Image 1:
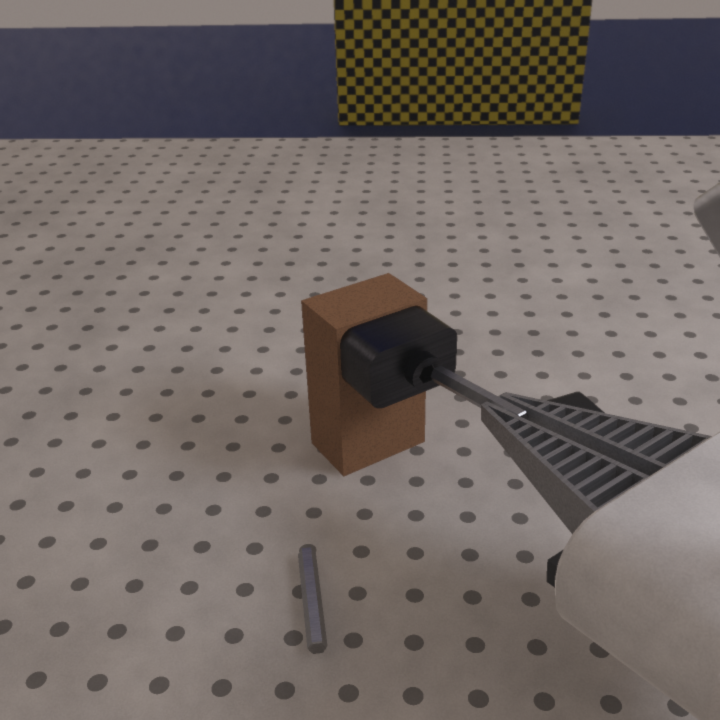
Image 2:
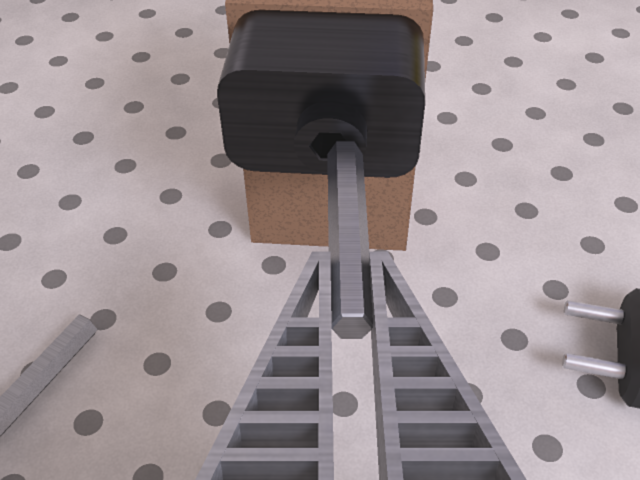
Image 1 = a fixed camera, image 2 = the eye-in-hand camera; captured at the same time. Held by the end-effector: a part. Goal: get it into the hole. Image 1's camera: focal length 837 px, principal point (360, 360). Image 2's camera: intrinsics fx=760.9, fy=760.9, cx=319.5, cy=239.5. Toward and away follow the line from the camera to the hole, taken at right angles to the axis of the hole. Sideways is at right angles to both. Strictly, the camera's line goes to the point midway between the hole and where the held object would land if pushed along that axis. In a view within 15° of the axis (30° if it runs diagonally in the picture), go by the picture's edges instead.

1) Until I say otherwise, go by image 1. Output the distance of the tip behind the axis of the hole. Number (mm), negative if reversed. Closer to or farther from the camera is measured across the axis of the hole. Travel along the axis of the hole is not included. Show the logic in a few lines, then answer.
Image 1: tip at (436, 373), hole at (427, 374)
Image 2: tip at (345, 153), hole at (329, 147)
Let g be the gap along the axis, d the offset away from image 1's camera, and s the offset downward in image 1
s ≈ -2.7 mm
In image 1 it looks 3.0 mm out along the axis: 0.75 g + 0.67 d = 3.0
In image 2 it looks 3.6 mm across the axis (right is positive): 0.73 d - 0.68 s = 3.6
Solving: g = 1.8 mm, d = 2.4 mm
Answer: 2.4

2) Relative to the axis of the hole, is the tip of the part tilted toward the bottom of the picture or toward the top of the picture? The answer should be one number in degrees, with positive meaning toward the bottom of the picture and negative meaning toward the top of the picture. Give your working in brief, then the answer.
Tip at (436, 373)
30 mm back along its center line: (482, 398)
If it were straight, that would be at (478, 405)
The difference has a component of 7.7 px toward the top of the picture
At about 2.32 px/mm, that's 7.7 / 2.32 = 3.3 mm
Its back end leans asin(3.3 / 30) = 6° that way, so its tip points toward the bottom of the picture
Answer: 6

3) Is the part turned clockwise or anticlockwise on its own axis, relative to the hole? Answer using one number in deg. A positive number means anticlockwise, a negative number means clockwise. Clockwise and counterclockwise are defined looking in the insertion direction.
0
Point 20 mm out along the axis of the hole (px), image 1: (454, 394)
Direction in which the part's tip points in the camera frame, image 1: [-0.59, -0.35, 0.72]
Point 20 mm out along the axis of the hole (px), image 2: (323, 207)
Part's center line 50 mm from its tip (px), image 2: (351, 313)
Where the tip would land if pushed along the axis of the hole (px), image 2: (345, 148)
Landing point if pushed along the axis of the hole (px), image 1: (434, 371)

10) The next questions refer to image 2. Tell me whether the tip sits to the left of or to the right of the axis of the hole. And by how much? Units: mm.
Right, 3.6 mm

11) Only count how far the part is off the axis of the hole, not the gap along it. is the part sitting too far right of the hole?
yes
